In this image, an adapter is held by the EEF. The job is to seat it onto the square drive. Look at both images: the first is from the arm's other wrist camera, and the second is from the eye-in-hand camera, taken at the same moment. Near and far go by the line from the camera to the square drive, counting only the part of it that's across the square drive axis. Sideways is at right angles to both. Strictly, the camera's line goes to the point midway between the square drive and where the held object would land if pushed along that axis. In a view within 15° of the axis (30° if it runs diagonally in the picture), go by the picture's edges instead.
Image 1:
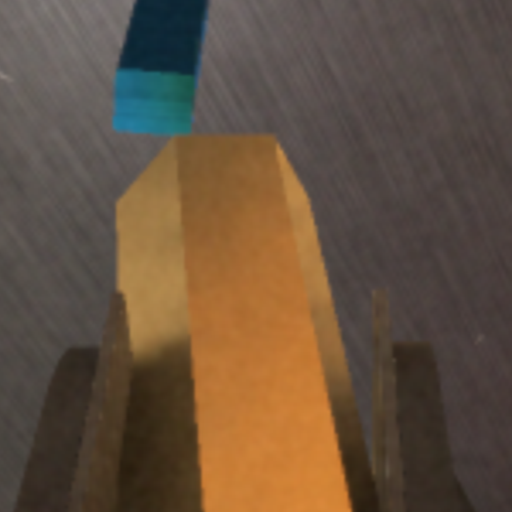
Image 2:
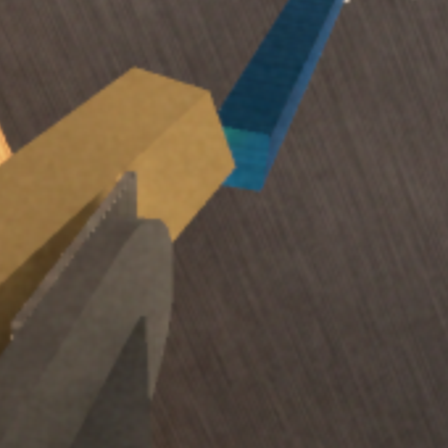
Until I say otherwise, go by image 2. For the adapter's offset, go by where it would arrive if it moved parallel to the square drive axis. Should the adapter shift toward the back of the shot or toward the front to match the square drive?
Toward the back
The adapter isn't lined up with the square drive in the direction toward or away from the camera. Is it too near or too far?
Too near
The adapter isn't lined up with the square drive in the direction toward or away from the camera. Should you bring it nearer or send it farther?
Farther
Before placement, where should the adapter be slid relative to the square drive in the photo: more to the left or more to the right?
It should be slid more to the right.
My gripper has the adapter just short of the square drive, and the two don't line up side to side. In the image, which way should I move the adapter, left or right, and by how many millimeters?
Right, 10.2 mm
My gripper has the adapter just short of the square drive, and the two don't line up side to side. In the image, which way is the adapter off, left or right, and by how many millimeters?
Left, 10.2 mm
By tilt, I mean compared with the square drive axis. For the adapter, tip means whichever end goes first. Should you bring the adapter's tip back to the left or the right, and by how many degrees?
The left, 9°
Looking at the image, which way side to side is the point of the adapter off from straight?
Right
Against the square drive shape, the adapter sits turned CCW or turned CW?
CW
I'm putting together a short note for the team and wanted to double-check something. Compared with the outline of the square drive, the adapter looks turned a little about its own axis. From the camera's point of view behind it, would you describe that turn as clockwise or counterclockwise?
Clockwise
